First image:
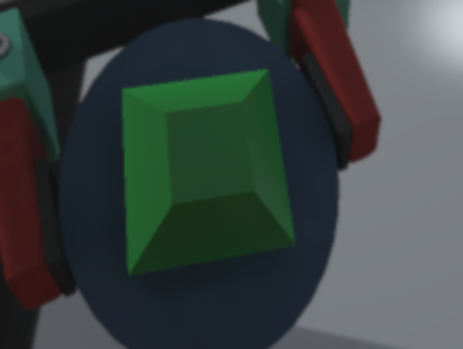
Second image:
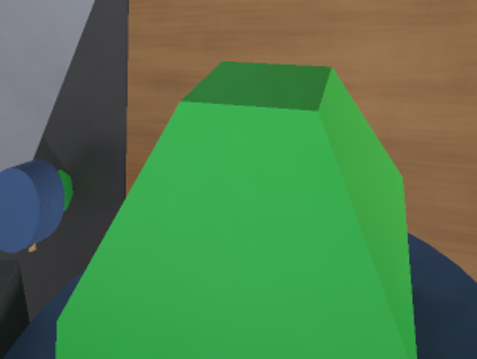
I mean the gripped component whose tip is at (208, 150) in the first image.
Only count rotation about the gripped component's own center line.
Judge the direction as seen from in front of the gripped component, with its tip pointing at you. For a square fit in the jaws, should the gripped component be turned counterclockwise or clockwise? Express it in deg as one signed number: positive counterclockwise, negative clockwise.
13

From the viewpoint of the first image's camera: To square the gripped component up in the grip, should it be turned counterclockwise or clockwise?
counterclockwise

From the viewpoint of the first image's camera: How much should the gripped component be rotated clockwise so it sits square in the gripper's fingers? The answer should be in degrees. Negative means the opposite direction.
-13
